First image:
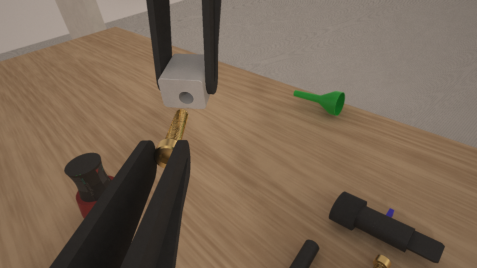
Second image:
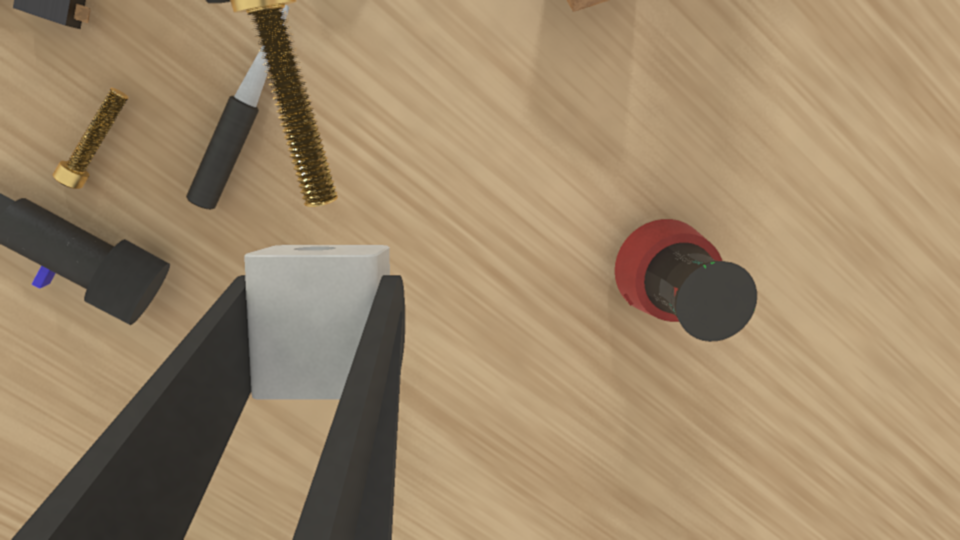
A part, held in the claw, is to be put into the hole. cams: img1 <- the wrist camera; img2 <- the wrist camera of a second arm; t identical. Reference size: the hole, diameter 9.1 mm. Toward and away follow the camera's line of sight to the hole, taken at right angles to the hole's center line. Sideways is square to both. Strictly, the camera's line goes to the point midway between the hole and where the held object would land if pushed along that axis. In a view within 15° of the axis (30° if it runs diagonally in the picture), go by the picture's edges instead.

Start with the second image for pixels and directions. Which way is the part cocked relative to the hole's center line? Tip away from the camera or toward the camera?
away
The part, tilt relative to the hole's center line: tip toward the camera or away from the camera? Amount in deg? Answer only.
13° away
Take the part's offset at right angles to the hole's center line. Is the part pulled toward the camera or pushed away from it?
pushed
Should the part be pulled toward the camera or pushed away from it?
pulled
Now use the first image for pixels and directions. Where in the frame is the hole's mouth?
[186, 97]
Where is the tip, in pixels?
[182, 114]
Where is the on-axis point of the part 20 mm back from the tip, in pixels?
[176, 130]
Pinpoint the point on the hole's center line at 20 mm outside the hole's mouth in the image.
[176, 119]
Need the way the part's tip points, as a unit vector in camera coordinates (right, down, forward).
[-0.03, -0.46, 0.89]
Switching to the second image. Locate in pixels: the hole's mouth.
[315, 248]
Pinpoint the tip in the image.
[321, 201]
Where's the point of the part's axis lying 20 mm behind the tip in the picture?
[296, 112]
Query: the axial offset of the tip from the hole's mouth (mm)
10.2
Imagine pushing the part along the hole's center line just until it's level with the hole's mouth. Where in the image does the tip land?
[323, 246]
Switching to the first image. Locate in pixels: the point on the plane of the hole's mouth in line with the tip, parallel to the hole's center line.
[186, 104]
